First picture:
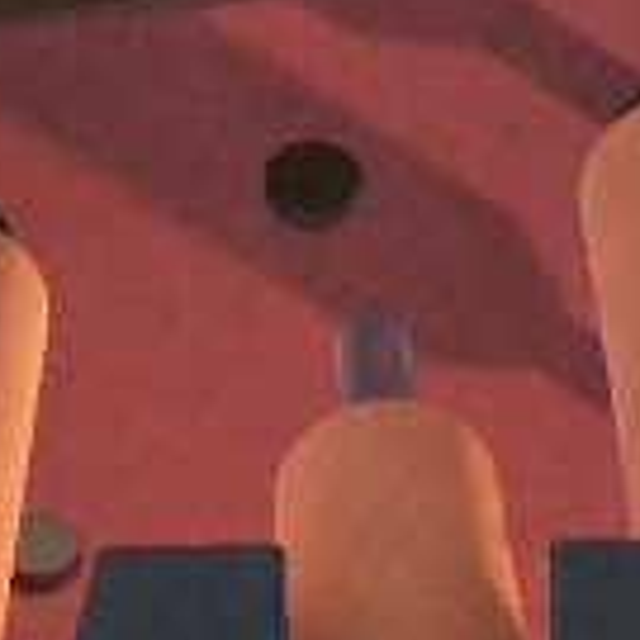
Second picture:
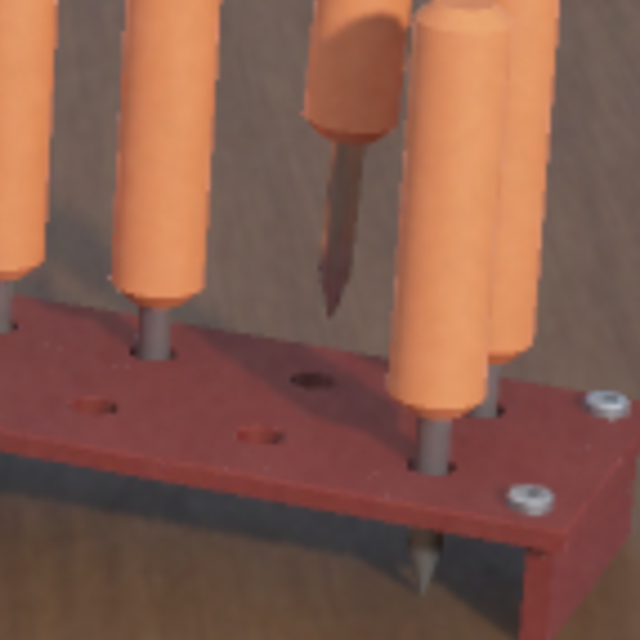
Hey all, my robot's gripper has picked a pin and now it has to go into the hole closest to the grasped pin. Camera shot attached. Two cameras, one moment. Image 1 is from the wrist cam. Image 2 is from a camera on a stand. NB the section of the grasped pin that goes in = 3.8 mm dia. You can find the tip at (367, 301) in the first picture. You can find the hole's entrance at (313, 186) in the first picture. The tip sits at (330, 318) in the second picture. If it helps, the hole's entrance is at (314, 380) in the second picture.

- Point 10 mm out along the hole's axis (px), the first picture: (314, 260)
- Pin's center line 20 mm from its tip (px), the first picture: (383, 464)
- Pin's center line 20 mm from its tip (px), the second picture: (347, 152)
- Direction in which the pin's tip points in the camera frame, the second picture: [-0.08, 0.96, 0.25]
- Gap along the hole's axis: 9.1 mm
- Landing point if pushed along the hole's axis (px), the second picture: (325, 392)
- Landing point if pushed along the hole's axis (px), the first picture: (364, 233)
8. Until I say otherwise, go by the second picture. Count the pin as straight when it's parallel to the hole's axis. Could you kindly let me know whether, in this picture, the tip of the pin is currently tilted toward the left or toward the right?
The tip is tilted toward the left.
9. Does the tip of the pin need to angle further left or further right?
Further right
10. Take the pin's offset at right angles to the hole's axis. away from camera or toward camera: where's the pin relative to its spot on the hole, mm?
toward camera, 3.8 mm
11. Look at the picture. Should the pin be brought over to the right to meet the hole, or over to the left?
left
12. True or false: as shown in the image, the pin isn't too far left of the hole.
True
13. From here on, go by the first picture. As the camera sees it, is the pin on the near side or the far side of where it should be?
the far side
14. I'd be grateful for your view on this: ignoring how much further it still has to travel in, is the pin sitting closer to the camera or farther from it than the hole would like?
farther
